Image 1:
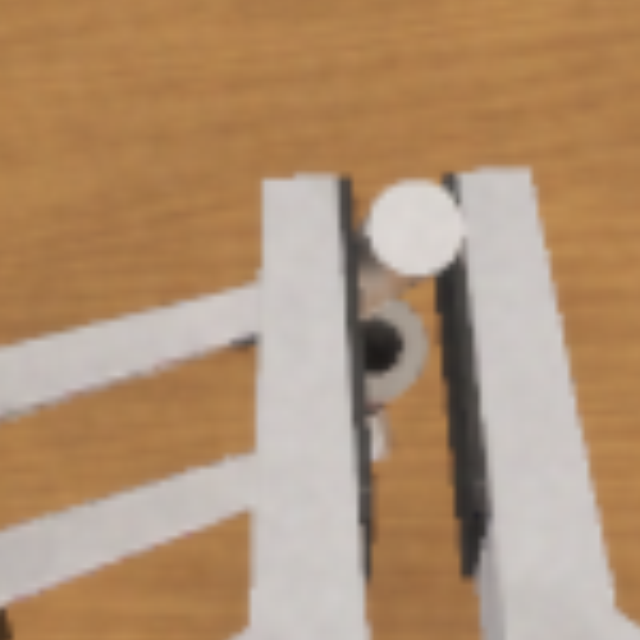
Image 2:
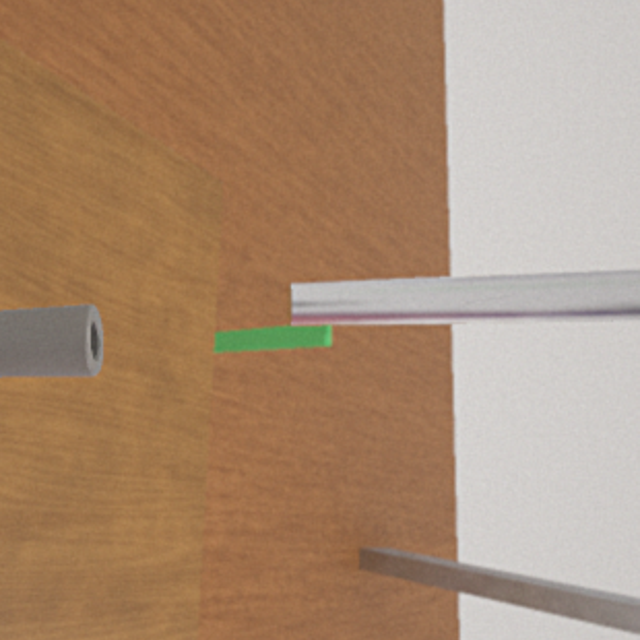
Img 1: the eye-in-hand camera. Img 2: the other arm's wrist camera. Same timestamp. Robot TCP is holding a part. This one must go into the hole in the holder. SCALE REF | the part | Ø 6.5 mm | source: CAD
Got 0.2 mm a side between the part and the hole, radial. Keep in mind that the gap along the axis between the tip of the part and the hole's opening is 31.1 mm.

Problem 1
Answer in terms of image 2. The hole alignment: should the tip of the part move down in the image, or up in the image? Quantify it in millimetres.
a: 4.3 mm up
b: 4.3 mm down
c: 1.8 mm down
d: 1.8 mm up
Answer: b

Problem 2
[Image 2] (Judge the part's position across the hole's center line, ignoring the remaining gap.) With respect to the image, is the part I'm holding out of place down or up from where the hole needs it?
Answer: up

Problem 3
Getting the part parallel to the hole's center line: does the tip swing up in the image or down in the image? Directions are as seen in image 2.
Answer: Down

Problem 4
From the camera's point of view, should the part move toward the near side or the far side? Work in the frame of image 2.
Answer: Toward the far side.

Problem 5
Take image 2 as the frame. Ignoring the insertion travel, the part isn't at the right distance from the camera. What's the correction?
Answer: Move it farther from the camera.

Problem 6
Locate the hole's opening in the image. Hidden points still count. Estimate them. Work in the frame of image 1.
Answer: (374, 345)

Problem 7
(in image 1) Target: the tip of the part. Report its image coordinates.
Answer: (337, 301)

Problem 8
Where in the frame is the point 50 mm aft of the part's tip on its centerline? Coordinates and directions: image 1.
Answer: (382, 259)

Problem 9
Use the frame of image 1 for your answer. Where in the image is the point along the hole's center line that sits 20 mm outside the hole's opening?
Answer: (385, 333)

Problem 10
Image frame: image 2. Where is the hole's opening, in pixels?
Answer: (95, 340)

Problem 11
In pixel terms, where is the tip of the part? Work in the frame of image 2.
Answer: (290, 304)

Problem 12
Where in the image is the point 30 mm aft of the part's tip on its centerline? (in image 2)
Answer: (553, 297)

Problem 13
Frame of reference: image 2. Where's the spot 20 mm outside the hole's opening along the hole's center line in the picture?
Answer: (213, 335)

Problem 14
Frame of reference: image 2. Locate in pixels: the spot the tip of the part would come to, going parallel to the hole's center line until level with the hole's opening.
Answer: (88, 316)

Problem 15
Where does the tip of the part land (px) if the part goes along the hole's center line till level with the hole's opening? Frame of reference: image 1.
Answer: (326, 325)
